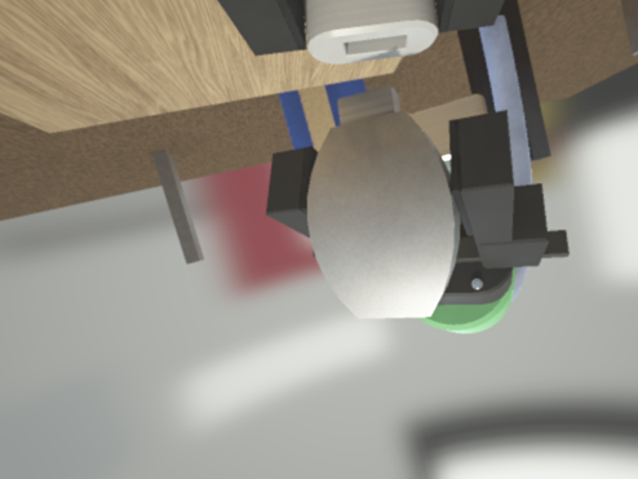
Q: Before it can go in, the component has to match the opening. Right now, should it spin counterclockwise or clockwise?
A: clockwise
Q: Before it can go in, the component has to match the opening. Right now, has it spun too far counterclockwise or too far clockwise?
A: counterclockwise
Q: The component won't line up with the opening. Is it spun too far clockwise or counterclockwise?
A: It's spun 17° too far counterclockwise.
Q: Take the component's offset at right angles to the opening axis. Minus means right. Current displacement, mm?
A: 3.3 mm
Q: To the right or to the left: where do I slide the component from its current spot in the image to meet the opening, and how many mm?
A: To the right, 3.3 mm
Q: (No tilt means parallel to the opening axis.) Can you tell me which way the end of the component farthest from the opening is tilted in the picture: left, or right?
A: Right
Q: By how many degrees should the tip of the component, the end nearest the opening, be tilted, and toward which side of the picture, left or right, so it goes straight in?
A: 2° to the right
